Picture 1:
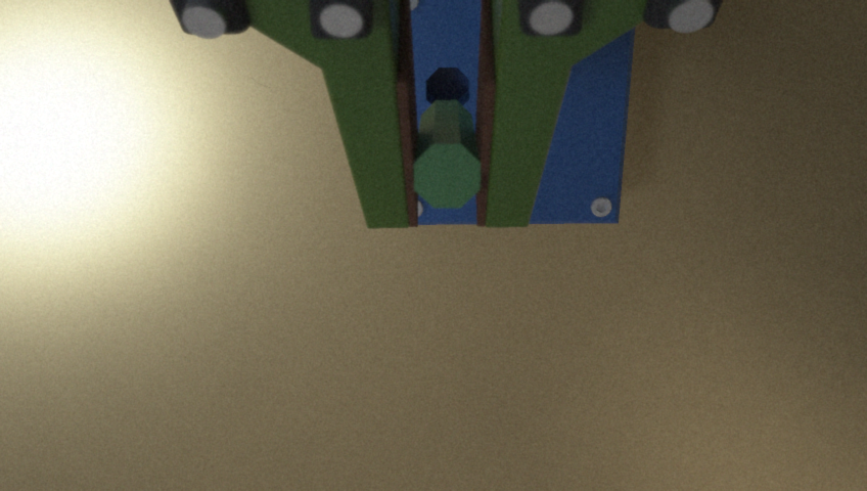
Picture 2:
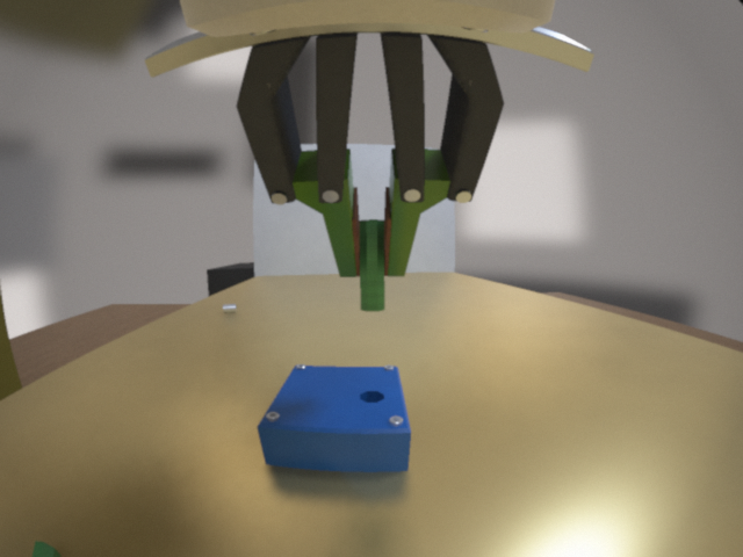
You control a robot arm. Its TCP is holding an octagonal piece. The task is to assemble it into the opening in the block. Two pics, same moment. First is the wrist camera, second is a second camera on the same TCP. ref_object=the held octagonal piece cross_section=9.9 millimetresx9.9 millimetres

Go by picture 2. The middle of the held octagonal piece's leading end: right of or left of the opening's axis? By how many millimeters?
Right, 0.4 mm
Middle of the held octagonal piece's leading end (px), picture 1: (446, 125)
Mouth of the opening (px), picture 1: (447, 90)
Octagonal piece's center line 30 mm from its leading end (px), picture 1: (446, 165)
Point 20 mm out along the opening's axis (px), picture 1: (448, 104)
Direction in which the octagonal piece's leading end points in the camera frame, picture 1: [0.01, -0.36, 0.93]
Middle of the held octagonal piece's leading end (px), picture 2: (372, 309)
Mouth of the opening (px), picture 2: (371, 396)
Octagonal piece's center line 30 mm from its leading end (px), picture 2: (371, 236)
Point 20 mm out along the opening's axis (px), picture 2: (371, 356)
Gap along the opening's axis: 41.5 mm
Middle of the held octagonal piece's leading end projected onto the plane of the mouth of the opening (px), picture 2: (372, 396)
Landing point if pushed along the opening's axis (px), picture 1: (446, 90)
